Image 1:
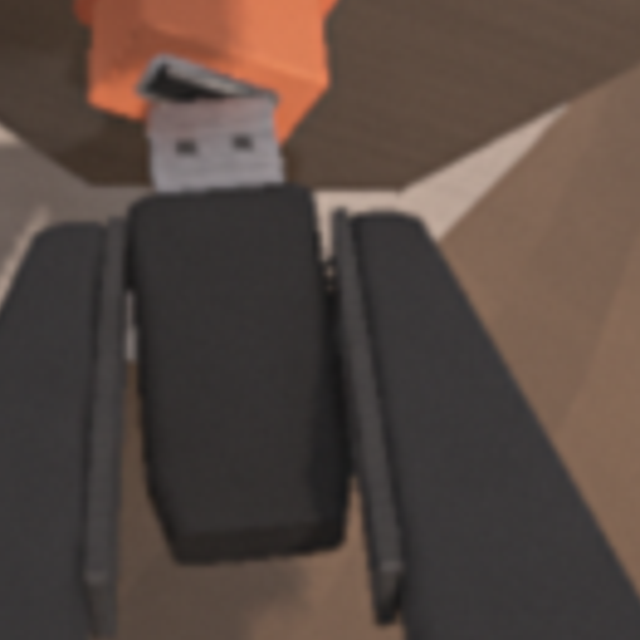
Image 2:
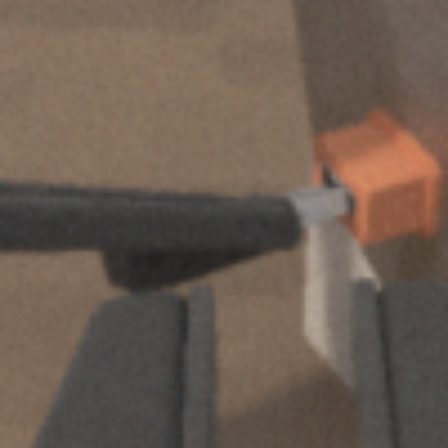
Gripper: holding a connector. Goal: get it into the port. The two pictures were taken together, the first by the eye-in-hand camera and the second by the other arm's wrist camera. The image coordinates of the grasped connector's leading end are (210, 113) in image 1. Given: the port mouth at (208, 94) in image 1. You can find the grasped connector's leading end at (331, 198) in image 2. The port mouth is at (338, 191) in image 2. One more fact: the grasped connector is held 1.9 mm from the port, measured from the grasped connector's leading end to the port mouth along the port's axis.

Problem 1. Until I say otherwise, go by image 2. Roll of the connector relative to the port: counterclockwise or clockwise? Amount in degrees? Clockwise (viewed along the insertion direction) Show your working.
Across its tip, its midline runs from (328, 186) to (333, 209)
Matched to the port, that would run from (331, 188) to (330, 207)
So it's rolled about 28° counterclockwise
=> counterclockwise, 28 degrees
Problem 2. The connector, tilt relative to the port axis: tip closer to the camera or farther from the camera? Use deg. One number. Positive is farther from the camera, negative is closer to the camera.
3
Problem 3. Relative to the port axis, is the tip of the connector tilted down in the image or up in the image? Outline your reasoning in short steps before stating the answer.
Tip at (331, 198)
30 mm back along its center line: (193, 246)
If it were straight, that would be at (188, 240)
The difference has a component of 7.2 px down in the image
At about 5.49 px/mm, that's 7.2 / 5.49 = 1.3 mm
Its tail end leans asin(1.3 / 30) = 2° that way, so its tip points up in the image
=> up
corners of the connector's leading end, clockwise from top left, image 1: (147, 104), (270, 93), (270, 123), (150, 133)
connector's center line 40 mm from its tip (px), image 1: (252, 488)
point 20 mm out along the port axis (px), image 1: (213, 261)
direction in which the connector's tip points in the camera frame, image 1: [-0.12, -0.76, 0.64]
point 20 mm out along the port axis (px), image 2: (245, 218)
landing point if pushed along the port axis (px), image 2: (339, 195)
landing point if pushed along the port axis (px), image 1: (209, 99)
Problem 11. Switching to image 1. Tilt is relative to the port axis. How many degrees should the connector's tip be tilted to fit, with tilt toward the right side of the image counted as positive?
4°
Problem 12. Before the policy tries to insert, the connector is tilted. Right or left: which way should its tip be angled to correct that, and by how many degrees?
Right, 4 degrees
